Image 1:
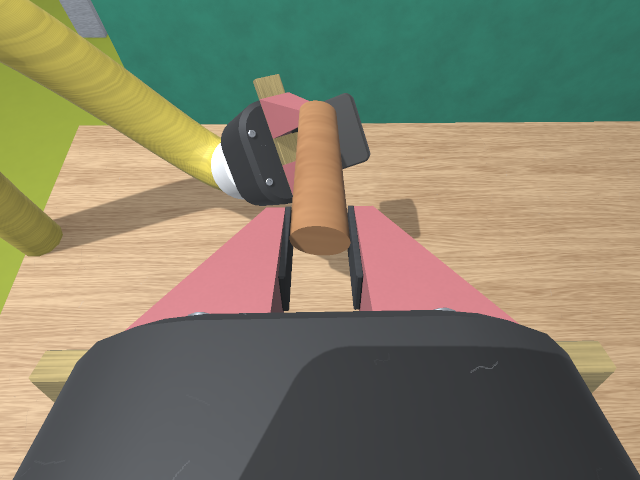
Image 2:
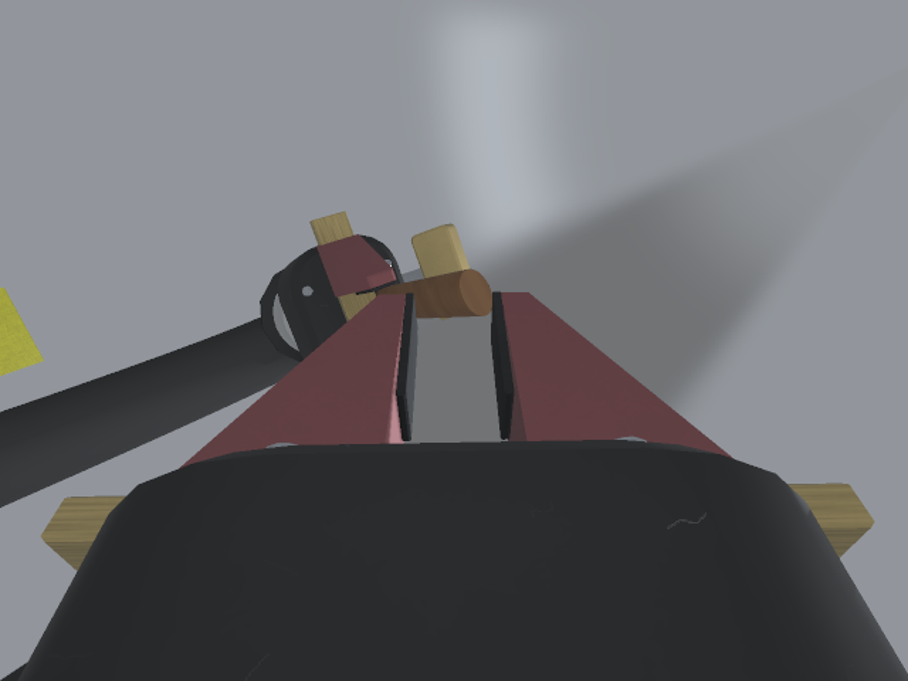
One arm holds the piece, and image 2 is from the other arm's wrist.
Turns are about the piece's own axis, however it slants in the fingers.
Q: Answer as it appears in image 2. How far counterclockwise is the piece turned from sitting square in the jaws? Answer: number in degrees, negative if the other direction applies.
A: 10
